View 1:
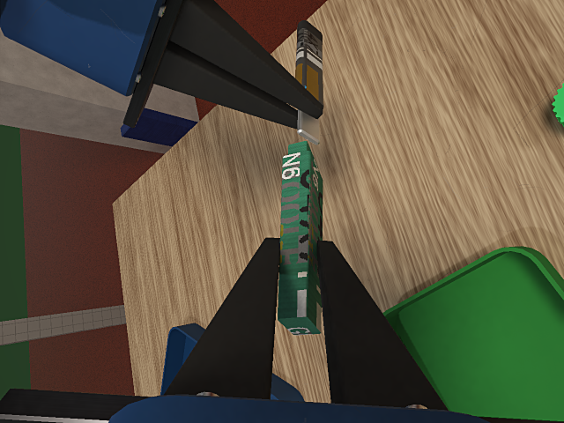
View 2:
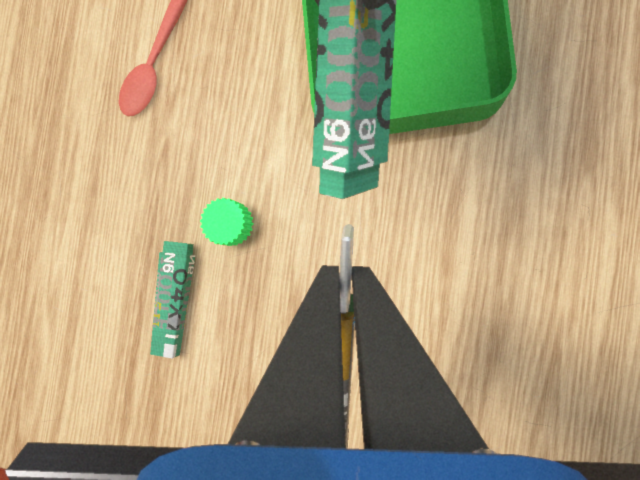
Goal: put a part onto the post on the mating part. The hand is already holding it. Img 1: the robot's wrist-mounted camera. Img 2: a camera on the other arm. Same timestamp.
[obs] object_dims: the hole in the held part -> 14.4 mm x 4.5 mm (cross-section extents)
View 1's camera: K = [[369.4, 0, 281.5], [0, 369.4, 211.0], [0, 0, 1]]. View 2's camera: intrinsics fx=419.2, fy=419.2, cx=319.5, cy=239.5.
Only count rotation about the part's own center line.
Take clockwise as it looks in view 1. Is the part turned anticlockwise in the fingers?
Yes
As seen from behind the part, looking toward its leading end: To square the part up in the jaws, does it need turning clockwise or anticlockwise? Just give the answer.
Clockwise
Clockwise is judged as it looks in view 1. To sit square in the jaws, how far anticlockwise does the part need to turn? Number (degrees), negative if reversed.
-21.9
